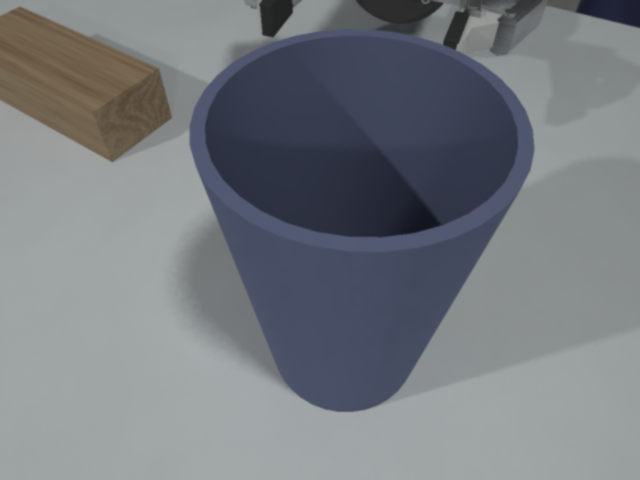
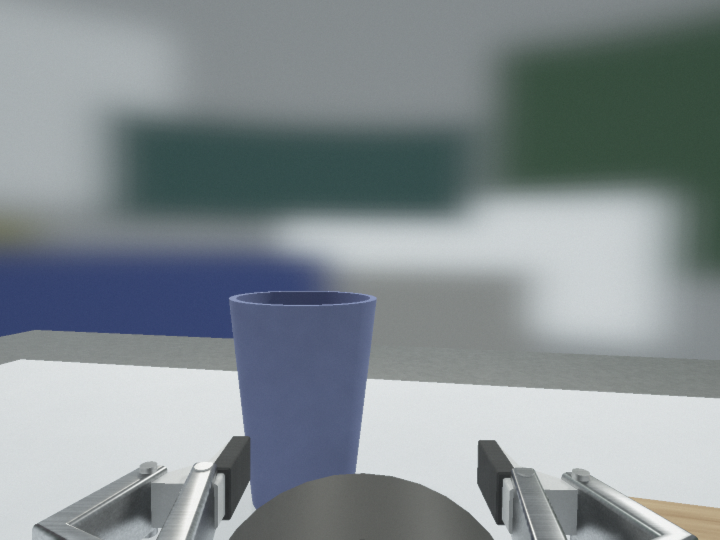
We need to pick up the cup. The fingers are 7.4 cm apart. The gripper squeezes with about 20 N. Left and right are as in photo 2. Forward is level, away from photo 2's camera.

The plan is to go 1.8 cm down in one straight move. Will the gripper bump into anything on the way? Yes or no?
No
